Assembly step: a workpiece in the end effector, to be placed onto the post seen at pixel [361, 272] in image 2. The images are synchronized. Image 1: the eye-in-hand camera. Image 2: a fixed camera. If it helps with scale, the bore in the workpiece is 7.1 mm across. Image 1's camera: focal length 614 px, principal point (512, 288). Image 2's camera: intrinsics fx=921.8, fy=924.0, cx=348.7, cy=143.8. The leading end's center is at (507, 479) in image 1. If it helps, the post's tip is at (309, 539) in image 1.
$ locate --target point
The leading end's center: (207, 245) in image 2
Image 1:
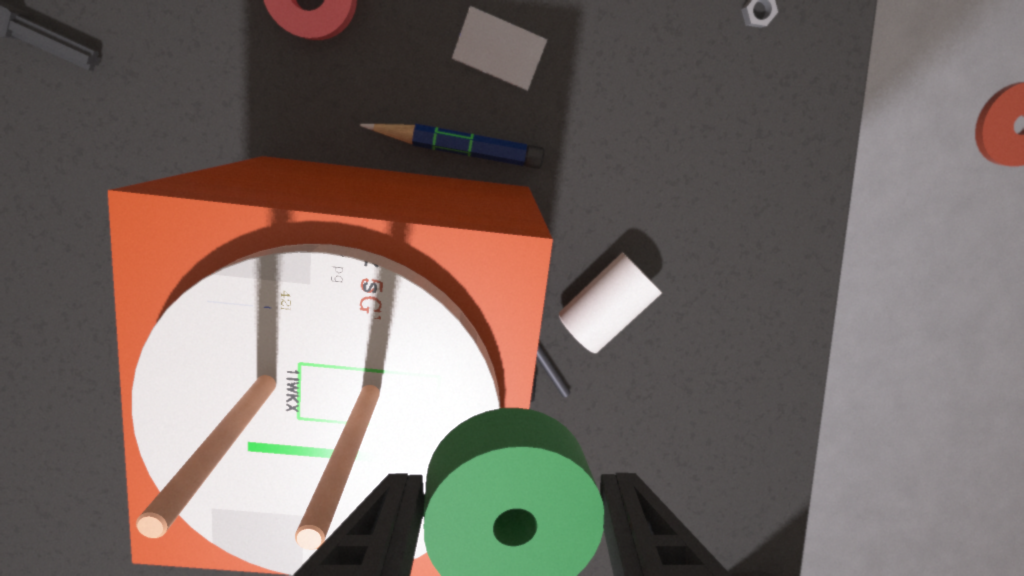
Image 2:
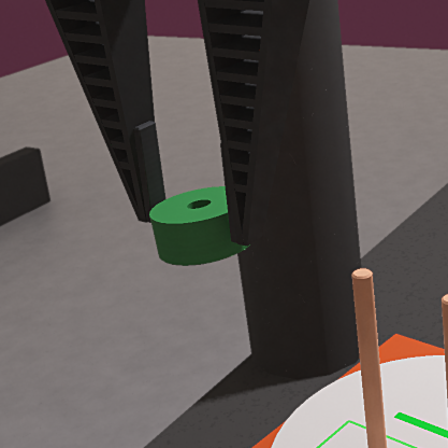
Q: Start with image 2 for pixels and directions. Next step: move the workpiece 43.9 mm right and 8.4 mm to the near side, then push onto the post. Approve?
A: No. Tilt the workpiece's back end 3° right and 3° to the near side, pivoting on its leading end. Then make that move, and guide it straight on.

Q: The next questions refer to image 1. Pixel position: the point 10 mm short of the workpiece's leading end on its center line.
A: (513, 515)

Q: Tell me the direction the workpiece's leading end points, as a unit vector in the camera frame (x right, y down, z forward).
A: [-0.11, -0.29, 0.95]

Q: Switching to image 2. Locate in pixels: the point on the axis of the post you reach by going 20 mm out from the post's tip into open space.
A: (356, 209)

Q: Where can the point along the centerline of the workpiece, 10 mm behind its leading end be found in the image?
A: (200, 213)

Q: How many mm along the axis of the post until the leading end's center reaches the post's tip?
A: 11.1 mm

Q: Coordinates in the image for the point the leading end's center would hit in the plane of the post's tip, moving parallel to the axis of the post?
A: (212, 279)

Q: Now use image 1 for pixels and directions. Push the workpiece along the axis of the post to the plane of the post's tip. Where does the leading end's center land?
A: (505, 446)
